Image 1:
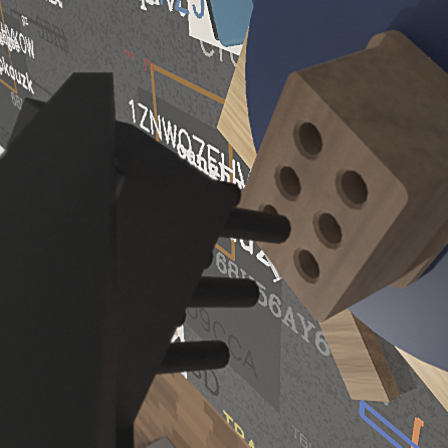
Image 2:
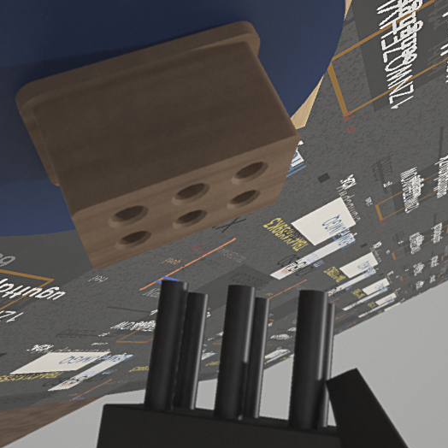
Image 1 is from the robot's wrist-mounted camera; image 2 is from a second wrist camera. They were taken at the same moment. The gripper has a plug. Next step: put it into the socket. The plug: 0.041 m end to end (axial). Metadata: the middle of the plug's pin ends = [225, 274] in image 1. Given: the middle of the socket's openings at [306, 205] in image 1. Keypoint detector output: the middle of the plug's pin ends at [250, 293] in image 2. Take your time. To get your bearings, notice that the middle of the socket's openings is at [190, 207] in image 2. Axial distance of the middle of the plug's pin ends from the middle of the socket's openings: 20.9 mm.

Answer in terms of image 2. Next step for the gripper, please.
Tilt the plug's tail end 30.6° right and 2.2° closer to the camera, pivoting on its leading end. Roll it 21.3° clockwise, as seen from its tail end. Shift the plug 3.6 mm left and 3.6 mm farther from the camera. Then guide it straight in.

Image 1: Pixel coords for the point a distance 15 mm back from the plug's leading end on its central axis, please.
[162, 270]

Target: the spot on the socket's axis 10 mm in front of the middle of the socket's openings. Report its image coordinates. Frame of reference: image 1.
[264, 224]

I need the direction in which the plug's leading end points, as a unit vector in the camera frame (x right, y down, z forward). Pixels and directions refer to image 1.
[0.69, 0.14, 0.71]

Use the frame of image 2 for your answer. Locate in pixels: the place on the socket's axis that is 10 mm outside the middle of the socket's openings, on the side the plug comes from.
[210, 252]

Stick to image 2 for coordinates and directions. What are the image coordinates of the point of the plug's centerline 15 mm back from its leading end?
[241, 380]

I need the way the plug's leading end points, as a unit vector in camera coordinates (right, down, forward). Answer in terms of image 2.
[0.11, -0.96, 0.25]

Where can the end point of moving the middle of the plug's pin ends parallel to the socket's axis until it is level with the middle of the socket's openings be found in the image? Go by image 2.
[204, 193]

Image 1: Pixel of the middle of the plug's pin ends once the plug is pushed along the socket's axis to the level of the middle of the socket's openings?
[316, 231]

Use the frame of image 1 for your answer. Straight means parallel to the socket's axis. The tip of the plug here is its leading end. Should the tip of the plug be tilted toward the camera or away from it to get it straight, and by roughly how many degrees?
Toward the camera, 24.9°

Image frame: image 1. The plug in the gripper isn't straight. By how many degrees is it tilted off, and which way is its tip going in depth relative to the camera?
24.9°, tip away from the camera
